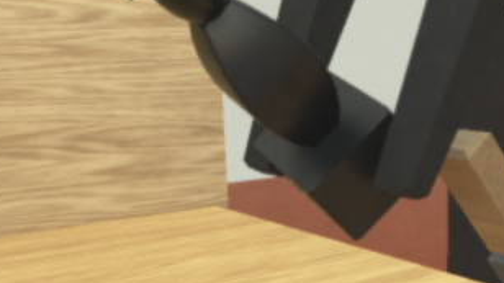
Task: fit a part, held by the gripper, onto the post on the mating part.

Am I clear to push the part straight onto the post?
Not yet. Tilt the part's back end 4 deg right and 8 deg to the far side, pivoting on its leading end. Turn it 16 deg counterclockwise, as seen from its back end. Shift the part 15.6 mm right. Then guide it straight on.

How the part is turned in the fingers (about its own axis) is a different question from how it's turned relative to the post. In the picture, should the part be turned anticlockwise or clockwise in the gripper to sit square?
anticlockwise

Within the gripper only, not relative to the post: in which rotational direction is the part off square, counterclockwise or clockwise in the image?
Clockwise

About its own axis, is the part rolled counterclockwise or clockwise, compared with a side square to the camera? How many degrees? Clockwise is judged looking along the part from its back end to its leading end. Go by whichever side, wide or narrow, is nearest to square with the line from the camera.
Counterclockwise, 6 deg

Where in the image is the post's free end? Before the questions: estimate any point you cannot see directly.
[454, 138]

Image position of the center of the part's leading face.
[363, 177]

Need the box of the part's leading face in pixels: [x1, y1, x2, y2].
[299, 119, 435, 244]

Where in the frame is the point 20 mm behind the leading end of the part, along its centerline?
[288, 95]

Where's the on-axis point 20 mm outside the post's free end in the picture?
[393, 39]

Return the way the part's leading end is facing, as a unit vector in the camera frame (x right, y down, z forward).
[0.49, 0.56, 0.67]

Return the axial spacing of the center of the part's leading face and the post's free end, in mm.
3.5 mm

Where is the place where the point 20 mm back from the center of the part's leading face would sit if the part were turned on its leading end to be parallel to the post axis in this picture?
[292, 81]
